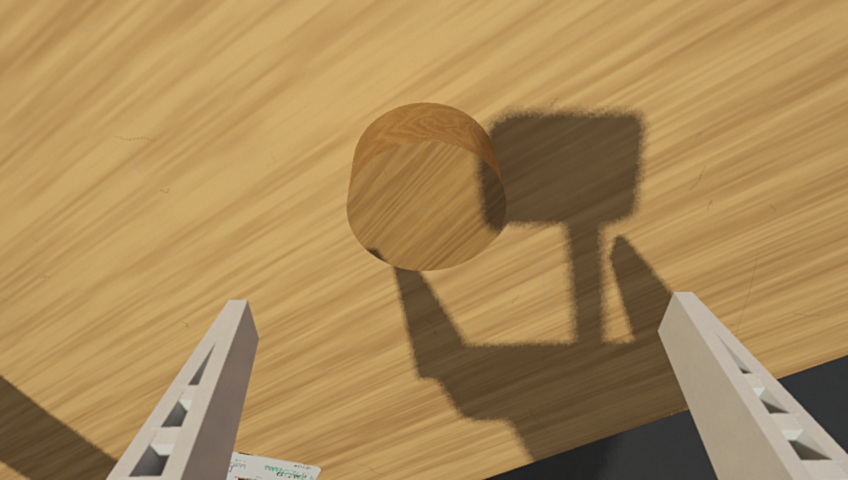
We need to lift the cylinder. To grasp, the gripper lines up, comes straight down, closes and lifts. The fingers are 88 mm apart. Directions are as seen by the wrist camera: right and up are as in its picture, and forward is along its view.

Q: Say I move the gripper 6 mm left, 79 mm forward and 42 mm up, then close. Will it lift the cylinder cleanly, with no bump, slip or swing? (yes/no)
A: yes
